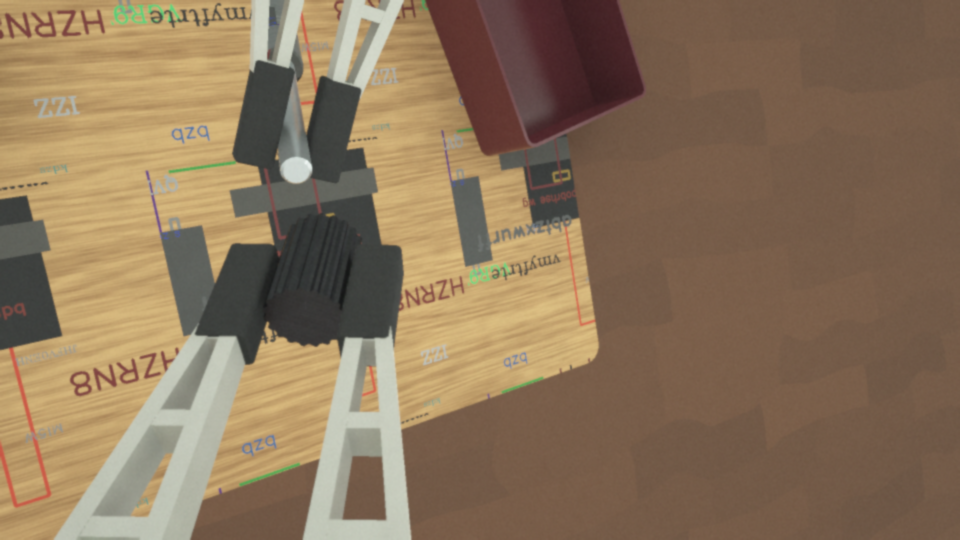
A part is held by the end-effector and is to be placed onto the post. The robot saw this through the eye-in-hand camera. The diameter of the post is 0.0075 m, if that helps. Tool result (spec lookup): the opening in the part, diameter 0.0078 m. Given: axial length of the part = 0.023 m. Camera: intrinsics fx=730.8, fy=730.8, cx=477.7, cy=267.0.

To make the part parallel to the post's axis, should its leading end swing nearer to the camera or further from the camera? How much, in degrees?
further, 1 degree
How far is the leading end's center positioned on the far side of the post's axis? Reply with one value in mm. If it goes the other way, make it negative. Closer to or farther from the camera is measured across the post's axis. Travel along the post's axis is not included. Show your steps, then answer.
Leading end at (325, 242), post at (296, 172)
Gap along the axis ≈ 26.8 mm
Pushed straight on, it lands at (313, 174)
Its miss has a component of 4.7 px further from the camera
Scale that way ≈ 3.53 px/mm
Offset = 4.7 / 3.53 = 1.3 mm
Answer: 1.3
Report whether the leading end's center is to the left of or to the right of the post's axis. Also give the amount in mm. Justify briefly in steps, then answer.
Leading end at (325, 242), post at (296, 172)
Gap along the axis ≈ 26.8 mm
Pushed straight on, it lands at (313, 174)
Its miss has a component of 16.2 px to the right
Scale that way ≈ 4.26 px/mm
Offset = 16.2 / 4.26 = 3.8 mm
Answer: right, 3.8 mm
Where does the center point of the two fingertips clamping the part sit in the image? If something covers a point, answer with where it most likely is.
(318, 259)
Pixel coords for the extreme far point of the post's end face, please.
(298, 182)
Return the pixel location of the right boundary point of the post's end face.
(309, 170)
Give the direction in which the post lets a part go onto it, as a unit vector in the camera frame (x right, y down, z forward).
[-0.26, -0.64, 0.72]
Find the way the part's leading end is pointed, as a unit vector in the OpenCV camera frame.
[0.02, -0.67, 0.74]
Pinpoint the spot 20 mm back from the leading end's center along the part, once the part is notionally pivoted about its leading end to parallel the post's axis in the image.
(336, 306)
